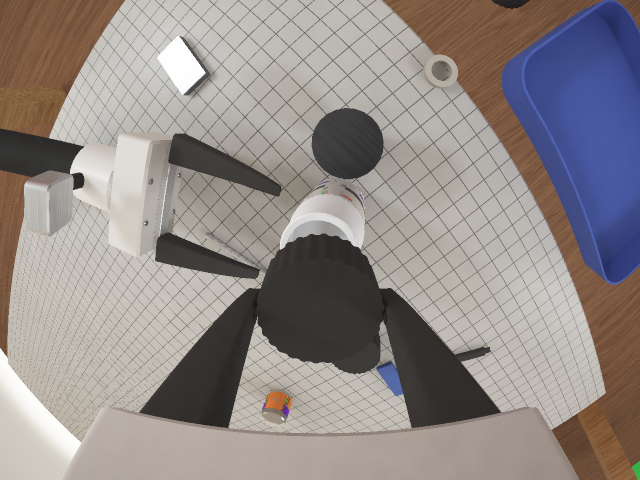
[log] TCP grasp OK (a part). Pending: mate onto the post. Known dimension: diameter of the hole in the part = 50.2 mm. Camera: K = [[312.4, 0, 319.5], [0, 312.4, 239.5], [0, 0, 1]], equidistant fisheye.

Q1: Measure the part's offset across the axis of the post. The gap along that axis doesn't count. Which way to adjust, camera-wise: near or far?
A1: Near.
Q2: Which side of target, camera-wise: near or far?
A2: Far.
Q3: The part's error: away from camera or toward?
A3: Away from the camera.
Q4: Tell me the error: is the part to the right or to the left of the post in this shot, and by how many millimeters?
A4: To the right, 6.5 millimeters
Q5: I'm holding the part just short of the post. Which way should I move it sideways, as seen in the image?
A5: Left.
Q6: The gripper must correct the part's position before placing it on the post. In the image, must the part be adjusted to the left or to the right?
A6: To the left
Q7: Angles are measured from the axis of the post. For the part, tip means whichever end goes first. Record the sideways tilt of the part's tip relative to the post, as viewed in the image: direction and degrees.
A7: Left, 8°
